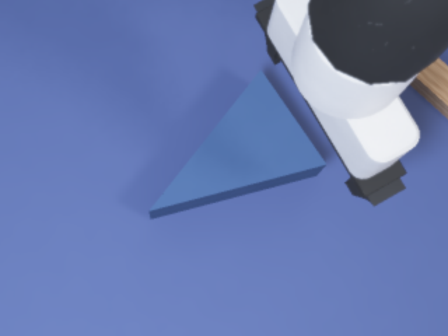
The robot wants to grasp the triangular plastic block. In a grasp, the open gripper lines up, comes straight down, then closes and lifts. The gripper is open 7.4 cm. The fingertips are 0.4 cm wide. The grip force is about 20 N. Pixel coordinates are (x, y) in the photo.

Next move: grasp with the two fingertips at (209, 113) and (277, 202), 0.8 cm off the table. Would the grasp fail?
No.
